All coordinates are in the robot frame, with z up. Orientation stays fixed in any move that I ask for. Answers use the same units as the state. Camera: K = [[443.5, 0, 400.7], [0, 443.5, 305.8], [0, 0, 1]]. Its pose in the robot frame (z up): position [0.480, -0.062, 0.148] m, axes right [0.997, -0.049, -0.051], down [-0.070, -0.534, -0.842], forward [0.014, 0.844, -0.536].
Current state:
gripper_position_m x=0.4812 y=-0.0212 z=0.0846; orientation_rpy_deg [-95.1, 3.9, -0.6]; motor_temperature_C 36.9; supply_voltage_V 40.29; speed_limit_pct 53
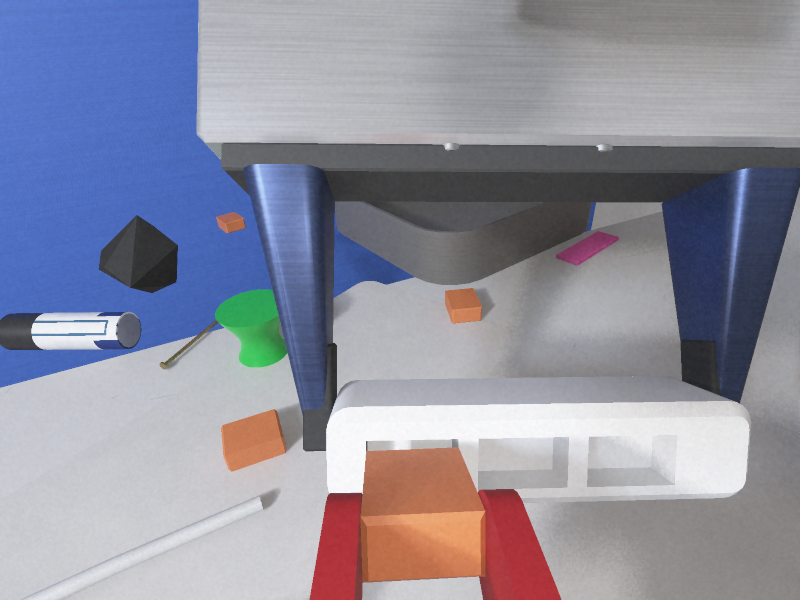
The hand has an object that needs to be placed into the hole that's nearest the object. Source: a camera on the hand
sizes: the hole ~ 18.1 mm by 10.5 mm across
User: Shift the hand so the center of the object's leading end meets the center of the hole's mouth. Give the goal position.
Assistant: x=0.4812 y=-0.0187 z=0.0831
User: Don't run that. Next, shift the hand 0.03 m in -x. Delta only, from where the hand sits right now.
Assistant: x=-0.0300 y=0.0000 z=0.0000
